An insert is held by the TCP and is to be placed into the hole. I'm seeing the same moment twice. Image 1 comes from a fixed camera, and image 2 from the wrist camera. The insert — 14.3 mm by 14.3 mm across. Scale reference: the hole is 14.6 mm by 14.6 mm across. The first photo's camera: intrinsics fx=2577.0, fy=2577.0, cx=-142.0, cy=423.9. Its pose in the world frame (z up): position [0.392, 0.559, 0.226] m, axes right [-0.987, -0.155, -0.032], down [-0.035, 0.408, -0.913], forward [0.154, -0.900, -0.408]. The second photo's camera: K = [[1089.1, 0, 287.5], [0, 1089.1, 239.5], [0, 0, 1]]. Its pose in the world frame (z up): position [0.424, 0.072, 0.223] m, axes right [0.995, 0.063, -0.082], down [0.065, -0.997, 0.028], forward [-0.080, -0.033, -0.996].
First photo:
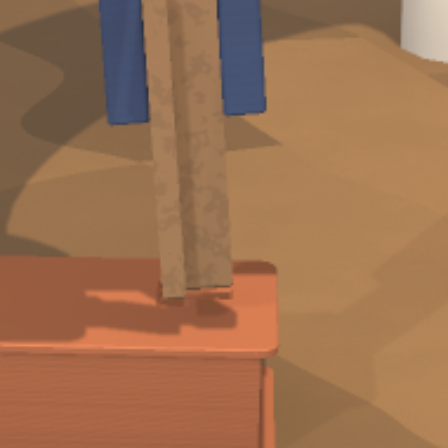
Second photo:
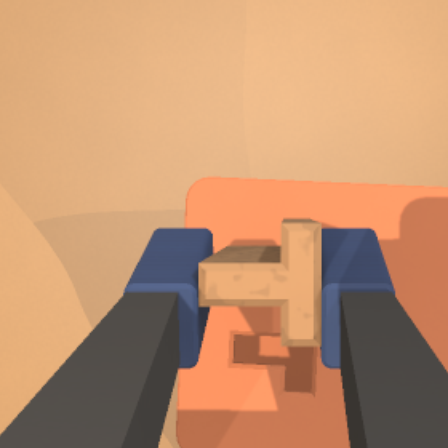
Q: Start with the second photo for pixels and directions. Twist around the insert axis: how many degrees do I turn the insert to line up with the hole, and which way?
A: 3°, clockwise
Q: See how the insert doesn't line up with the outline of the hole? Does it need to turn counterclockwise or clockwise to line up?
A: clockwise
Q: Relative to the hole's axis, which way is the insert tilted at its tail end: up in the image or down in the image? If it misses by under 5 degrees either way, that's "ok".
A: ok
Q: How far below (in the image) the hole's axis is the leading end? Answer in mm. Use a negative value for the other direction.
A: -17.0
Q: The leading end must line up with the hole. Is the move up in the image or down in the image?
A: down
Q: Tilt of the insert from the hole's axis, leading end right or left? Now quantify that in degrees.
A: left, 5 degrees
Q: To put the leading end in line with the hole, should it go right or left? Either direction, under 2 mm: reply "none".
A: none
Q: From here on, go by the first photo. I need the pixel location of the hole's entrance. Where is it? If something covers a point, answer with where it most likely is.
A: (195, 292)
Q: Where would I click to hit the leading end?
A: (197, 286)
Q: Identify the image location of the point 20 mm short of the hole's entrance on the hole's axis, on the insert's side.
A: (197, 203)
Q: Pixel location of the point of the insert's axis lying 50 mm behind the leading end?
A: (182, 50)
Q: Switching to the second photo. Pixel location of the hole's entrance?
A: (272, 351)
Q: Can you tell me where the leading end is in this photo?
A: (269, 259)
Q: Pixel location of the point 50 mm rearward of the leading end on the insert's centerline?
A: (262, 277)
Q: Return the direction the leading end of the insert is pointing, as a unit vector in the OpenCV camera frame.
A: [0.00, -0.03, 1.00]
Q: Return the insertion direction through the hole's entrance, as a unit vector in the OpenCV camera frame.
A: [0.08, -0.03, 1.00]
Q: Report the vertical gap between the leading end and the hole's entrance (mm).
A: 7.9 mm
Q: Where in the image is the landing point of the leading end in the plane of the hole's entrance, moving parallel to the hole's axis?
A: (273, 257)
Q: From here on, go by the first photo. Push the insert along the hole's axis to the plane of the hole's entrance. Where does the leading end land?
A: (197, 322)
